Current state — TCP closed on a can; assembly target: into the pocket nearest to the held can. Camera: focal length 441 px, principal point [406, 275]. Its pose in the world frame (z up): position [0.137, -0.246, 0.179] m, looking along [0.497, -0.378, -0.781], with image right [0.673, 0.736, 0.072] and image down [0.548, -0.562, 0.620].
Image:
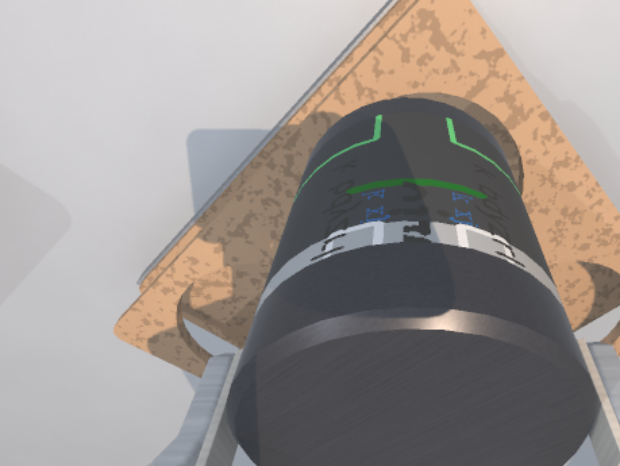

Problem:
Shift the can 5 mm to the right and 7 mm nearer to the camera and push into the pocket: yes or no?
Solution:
No. That move goes the wrong way. Tilt the can's back end 4° to the right and 2° nearer to the camera, pivoting on its leading end. Move the can 5 mm to the right and 7 mm further from the camera. Then slide it straight in.
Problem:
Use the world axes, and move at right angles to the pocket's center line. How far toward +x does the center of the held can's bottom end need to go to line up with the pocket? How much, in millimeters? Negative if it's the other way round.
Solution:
9
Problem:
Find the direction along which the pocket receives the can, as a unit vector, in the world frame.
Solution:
[0.00, 0.00, -1.00]
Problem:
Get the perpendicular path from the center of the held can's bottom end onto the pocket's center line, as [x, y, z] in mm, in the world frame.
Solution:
[9.1, 0.5, 0.0]
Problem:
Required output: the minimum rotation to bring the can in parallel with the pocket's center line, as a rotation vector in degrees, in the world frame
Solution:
[-5, 0, 0]
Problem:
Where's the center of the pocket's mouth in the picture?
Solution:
[423, 197]
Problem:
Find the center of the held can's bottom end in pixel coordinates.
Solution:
[407, 199]
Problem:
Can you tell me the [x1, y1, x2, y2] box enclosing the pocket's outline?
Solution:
[321, 93, 523, 275]
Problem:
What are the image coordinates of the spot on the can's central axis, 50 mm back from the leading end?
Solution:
[409, 314]
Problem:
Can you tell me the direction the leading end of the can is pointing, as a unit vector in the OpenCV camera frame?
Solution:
[-0.01, -0.66, 0.75]
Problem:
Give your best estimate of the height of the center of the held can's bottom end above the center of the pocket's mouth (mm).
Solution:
13 mm
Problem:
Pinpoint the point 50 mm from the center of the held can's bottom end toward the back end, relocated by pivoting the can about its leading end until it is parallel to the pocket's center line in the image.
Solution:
[423, 306]
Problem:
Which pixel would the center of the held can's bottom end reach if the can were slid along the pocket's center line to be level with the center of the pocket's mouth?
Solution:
[404, 180]
